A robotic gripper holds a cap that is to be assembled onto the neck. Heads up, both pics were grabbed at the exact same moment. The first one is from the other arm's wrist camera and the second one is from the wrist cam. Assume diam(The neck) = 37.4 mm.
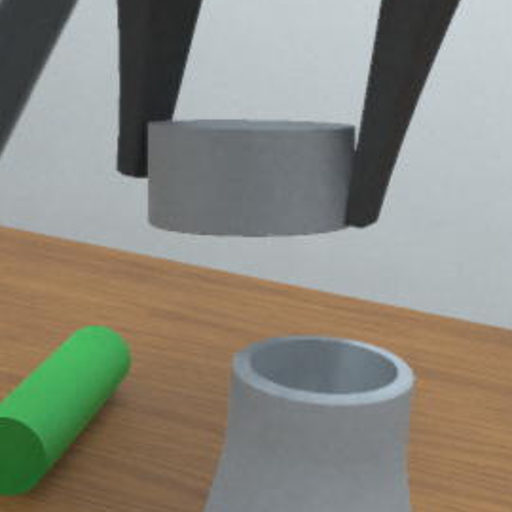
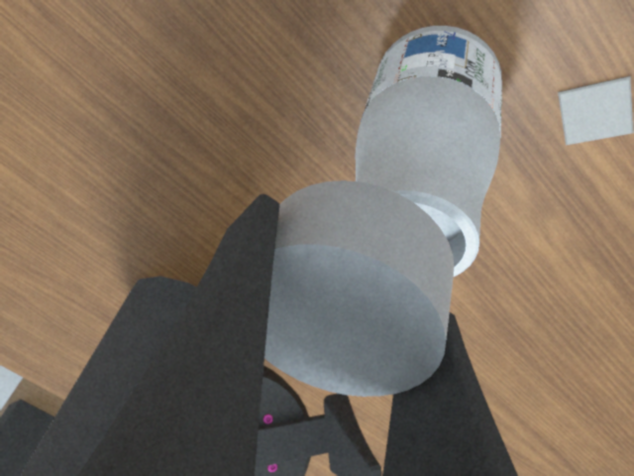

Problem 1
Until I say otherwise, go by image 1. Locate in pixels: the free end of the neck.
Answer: [324, 365]
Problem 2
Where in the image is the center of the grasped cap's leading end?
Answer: [252, 222]
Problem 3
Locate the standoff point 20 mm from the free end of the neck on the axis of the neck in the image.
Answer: [333, 271]
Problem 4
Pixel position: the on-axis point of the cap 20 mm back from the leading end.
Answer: [252, 126]
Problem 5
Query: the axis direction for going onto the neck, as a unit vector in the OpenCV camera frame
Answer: [-0.10, 0.97, 0.22]
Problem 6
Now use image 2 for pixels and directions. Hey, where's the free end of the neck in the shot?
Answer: [409, 242]
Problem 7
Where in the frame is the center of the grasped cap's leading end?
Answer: [356, 260]
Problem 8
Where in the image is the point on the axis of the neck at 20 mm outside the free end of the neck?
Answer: [398, 299]
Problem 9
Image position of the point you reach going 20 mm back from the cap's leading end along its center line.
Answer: [334, 327]
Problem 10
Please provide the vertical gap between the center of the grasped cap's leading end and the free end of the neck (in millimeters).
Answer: 25 mm
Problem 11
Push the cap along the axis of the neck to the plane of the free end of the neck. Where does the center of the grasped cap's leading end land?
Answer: [375, 186]
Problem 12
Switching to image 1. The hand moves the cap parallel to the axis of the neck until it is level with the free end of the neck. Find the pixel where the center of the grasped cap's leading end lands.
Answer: [242, 337]
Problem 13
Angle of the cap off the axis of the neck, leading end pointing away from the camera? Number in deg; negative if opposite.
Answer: -6
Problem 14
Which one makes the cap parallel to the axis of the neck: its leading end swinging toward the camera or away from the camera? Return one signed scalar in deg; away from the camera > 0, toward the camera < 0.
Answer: 6
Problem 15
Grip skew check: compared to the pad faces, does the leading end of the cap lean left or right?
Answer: Right
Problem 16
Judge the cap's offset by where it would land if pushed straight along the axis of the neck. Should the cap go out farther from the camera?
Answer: No
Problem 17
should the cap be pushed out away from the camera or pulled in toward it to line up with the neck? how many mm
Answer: pulled in toward the camera, 13 mm
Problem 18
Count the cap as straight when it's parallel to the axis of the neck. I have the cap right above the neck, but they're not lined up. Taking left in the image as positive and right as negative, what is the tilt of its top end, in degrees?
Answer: 4°
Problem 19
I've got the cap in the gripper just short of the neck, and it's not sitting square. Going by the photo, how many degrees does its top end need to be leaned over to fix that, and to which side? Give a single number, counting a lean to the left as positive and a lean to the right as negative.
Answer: -4°
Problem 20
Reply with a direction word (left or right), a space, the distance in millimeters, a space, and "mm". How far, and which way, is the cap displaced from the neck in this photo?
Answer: left 17 mm
